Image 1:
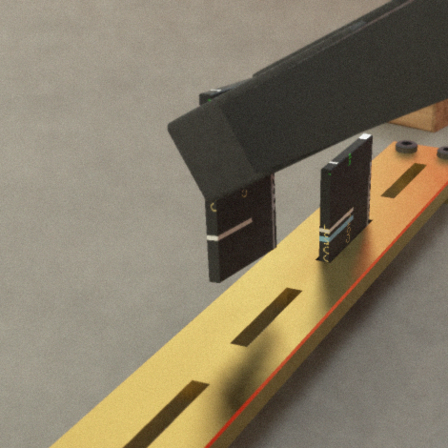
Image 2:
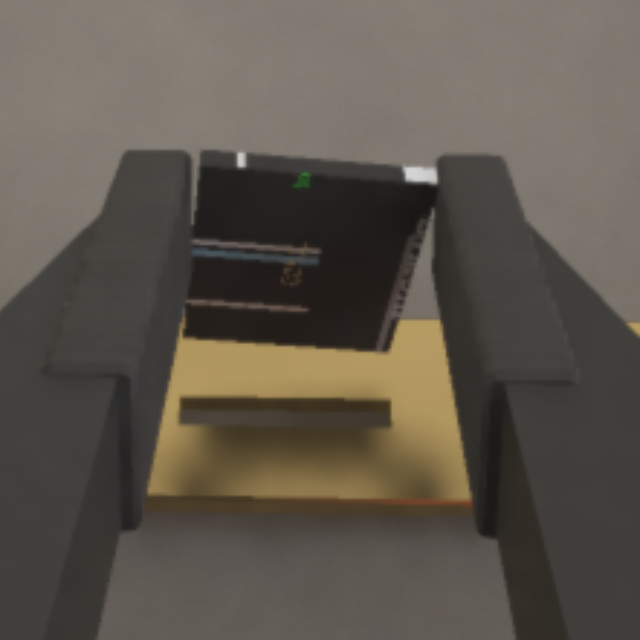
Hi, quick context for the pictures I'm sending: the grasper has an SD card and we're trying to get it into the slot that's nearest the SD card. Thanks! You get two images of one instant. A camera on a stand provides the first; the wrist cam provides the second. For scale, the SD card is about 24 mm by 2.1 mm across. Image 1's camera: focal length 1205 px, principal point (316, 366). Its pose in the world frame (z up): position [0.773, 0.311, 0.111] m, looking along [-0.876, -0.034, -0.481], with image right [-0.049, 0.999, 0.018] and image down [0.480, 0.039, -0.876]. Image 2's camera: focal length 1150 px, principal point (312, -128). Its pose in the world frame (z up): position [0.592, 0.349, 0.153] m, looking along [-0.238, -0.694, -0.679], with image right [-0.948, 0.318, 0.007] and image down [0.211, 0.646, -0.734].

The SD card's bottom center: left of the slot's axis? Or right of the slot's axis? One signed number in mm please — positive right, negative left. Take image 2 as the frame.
0.3
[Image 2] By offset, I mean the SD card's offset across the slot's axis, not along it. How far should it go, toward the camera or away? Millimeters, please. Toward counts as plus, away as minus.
+4.6 mm
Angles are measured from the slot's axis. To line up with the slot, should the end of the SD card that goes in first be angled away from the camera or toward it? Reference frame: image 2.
away
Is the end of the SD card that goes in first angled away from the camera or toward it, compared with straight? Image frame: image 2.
toward
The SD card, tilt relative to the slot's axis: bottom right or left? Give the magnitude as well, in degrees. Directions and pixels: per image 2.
Left, 6.7°
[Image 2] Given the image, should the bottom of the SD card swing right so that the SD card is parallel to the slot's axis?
Yes
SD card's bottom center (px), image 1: (244, 264)
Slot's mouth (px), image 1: (267, 315)
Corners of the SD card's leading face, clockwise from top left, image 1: (209, 282), (266, 247), (276, 248), (220, 283)
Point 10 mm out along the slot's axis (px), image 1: (267, 265)
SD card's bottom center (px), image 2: (286, 338)
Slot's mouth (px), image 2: (285, 411)
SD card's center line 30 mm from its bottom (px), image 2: (318, 178)
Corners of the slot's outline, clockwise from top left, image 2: (180, 395), (390, 399), (391, 428), (177, 424)
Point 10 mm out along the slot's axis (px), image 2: (284, 375)
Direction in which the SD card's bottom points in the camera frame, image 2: [-0.12, 0.78, 0.61]
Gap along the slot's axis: 9.3 mm
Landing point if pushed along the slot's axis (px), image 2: (286, 373)
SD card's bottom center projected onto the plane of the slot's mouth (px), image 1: (245, 311)
